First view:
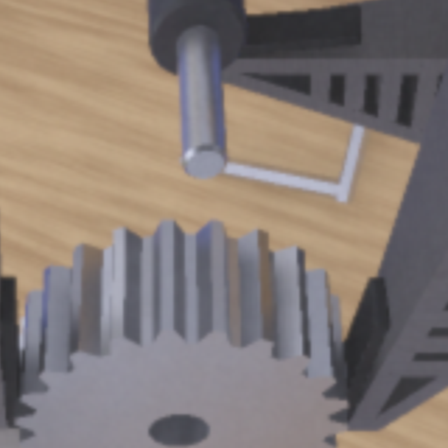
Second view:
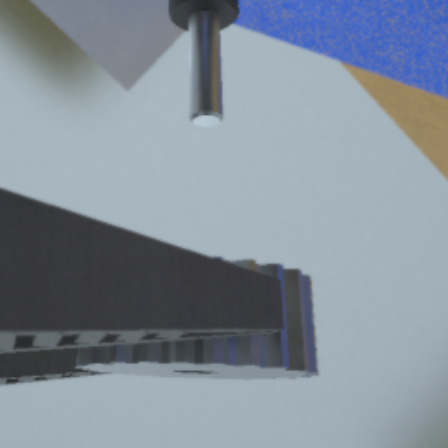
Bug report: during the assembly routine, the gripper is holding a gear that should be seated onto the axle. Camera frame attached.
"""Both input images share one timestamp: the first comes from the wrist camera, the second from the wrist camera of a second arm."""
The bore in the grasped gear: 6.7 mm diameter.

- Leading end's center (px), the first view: (178, 330)
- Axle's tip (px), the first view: (205, 165)
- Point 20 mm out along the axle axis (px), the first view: (213, 296)
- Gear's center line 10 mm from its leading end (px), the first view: (179, 405)
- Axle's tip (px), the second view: (206, 121)
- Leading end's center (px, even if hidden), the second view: (194, 280)
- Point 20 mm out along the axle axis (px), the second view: (209, 237)
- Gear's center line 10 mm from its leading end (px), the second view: (194, 348)
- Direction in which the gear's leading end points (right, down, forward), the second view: [0.03, -0.90, 0.44]
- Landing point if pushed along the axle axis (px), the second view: (192, 130)
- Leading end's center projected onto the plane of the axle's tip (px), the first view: (171, 157)
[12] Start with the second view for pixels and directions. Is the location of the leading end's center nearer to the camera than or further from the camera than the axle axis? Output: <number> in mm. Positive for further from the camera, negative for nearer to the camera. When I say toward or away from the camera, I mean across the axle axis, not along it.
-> 3.8
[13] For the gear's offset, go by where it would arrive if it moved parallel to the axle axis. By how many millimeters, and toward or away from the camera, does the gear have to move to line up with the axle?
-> 3.8 mm toward the camera.
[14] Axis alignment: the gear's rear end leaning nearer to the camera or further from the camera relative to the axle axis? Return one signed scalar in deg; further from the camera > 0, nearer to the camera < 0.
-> 2
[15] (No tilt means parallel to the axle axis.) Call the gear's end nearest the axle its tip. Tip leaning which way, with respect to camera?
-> Toward the camera.
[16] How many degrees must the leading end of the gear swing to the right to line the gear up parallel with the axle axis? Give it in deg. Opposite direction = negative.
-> -1
